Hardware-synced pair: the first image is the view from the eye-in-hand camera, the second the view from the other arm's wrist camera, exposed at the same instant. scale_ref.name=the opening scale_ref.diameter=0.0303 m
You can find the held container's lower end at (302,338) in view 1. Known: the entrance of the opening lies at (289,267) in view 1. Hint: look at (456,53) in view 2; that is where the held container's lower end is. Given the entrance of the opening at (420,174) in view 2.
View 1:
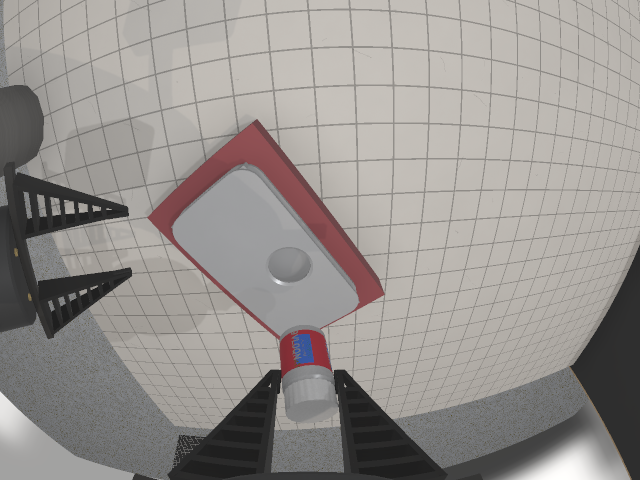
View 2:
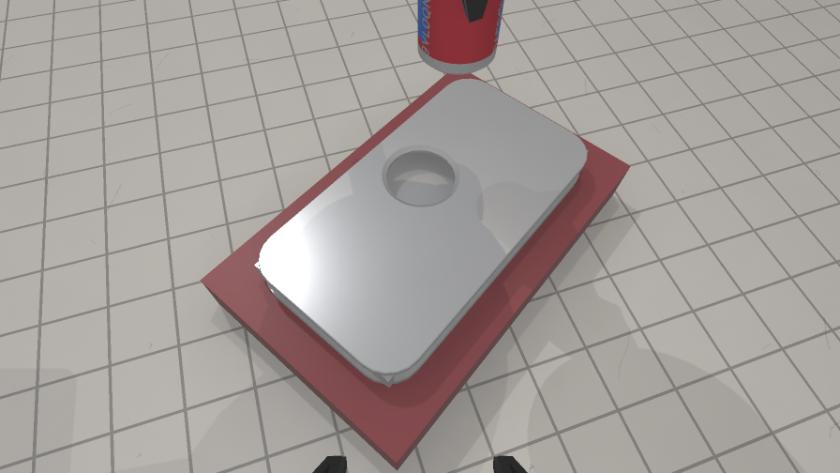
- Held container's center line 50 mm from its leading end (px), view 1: (312,411)
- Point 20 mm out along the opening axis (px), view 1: (288,284)
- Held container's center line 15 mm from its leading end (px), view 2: (459,14)
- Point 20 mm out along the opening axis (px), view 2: (422,144)
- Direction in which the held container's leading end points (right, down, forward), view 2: [-0.01, 0.57, 0.82]
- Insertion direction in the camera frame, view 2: [-0.03, 0.51, 0.86]
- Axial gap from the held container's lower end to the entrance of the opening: 55.8 mm
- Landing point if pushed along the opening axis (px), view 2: (444,156)
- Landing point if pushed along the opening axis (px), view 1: (300,281)
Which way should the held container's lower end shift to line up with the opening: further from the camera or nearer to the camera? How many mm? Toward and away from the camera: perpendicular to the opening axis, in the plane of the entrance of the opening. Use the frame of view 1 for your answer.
Nearer, 12.9 mm
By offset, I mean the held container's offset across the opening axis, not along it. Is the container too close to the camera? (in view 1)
No.
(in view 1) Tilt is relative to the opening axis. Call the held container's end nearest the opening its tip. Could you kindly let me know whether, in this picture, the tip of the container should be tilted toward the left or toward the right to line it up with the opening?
The tip should be tilted toward the right.
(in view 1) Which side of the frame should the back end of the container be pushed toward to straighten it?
Left
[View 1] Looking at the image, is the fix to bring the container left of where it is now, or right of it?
The fix is to bring it left.
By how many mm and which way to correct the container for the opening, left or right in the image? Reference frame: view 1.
7.9 mm left
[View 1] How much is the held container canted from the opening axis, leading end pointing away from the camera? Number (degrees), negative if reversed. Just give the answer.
0
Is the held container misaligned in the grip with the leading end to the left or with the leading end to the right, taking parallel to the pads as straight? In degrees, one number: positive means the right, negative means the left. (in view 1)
-6
